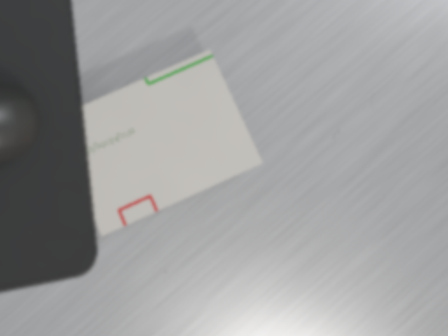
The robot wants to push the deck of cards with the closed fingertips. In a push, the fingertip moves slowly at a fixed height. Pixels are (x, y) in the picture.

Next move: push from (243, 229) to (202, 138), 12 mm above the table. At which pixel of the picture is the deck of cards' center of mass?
(155, 140)

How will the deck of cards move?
It slides, and turns counterclockwise by about 25° (seen from above).
